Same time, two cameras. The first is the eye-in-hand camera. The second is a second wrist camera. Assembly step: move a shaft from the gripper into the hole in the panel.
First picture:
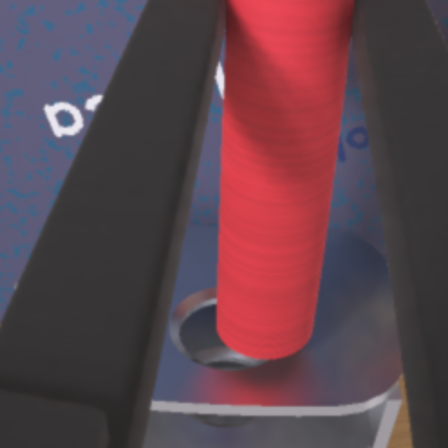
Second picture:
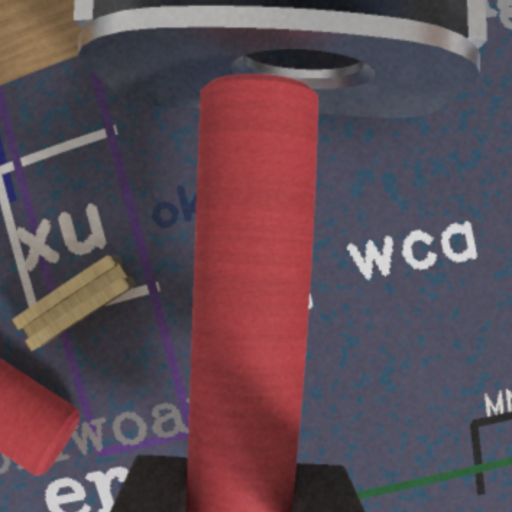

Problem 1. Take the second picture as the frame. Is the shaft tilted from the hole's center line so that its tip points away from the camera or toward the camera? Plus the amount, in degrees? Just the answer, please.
0°
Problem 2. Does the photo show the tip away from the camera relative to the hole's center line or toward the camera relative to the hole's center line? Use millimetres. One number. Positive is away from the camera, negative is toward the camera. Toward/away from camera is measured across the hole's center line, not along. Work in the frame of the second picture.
-4.3
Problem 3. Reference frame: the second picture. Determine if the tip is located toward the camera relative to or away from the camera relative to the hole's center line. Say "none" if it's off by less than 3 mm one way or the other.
toward
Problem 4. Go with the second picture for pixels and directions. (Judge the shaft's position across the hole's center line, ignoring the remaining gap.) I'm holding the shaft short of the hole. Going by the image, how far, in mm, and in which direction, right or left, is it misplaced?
7.3 mm, left
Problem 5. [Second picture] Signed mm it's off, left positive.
7.3 mm
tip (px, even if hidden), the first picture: (264, 327)
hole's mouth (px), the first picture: (228, 326)
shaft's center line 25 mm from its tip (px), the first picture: (271, 241)
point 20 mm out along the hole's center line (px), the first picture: (231, 261)
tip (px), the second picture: (259, 87)
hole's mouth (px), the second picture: (302, 71)
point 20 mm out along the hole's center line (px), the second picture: (299, 179)
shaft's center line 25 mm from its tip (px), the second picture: (254, 230)
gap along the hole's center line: 4.6 mm
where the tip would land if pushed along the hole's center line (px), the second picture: (260, 62)
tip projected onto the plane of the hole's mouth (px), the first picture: (262, 341)
